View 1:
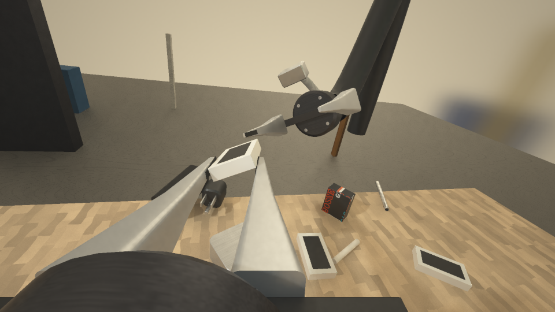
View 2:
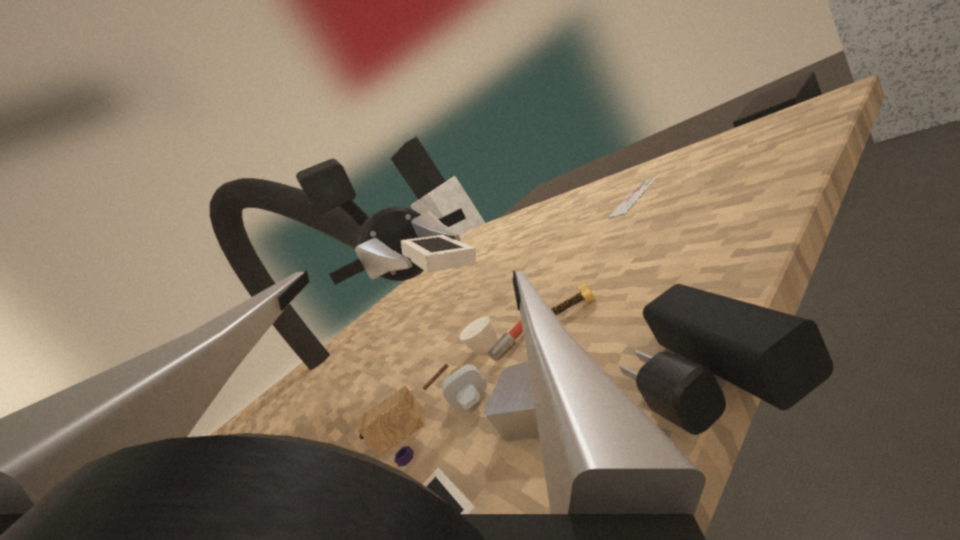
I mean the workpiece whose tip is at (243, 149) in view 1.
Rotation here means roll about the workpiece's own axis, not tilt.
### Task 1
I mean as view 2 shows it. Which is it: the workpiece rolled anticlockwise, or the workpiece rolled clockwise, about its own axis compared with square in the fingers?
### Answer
clockwise

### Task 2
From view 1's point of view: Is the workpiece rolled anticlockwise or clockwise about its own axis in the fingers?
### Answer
anticlockwise
